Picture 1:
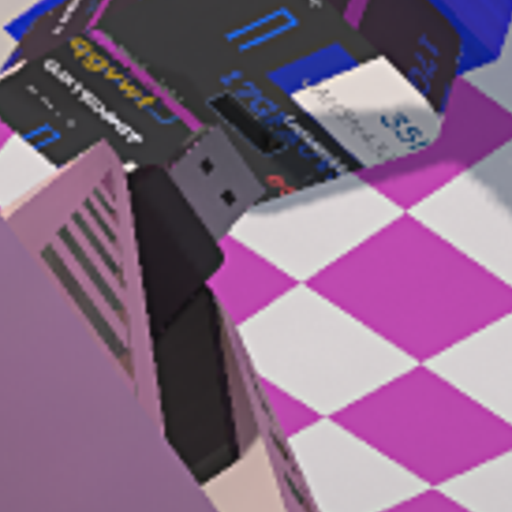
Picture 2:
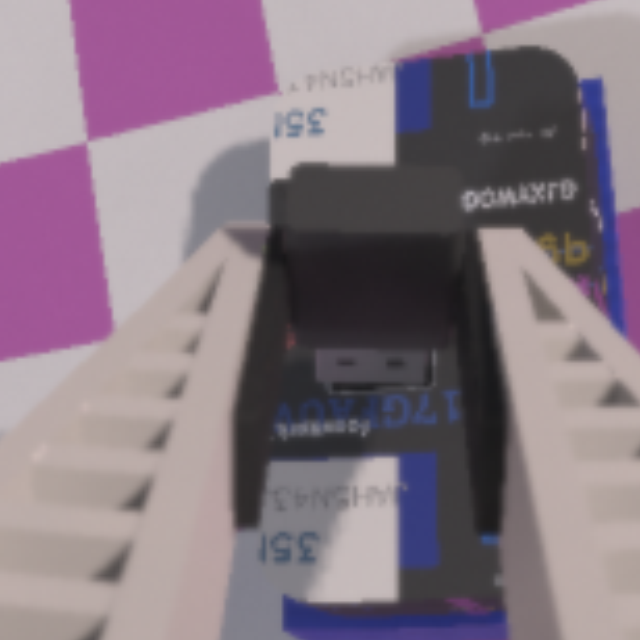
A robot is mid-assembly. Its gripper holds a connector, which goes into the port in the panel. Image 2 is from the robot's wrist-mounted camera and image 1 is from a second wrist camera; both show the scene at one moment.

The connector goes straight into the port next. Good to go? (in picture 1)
Not yet. Tilt the connector's tail end 17° right, pivoting on its tip. Move the connector 1.9 mm farther from the camera. Then push it straight in.

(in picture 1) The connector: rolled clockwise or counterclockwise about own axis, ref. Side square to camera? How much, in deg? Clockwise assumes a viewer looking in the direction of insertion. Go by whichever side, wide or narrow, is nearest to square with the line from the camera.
Clockwise, 18°
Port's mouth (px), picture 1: [247, 124]
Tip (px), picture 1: [232, 158]
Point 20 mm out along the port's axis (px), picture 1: [197, 236]
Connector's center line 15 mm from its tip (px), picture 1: [165, 228]
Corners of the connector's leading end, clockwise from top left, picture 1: [199, 126], [217, 121], [266, 191], [247, 195]
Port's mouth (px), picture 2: [381, 370]
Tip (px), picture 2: [371, 365]
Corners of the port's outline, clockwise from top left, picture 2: [330, 354], [433, 346], [433, 385], [329, 392]
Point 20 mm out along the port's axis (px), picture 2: [333, 320]
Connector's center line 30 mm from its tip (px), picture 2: [374, 239]
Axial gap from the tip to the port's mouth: 7.8 mm
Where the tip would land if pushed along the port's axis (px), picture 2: [388, 383]
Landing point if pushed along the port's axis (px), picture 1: [250, 117]
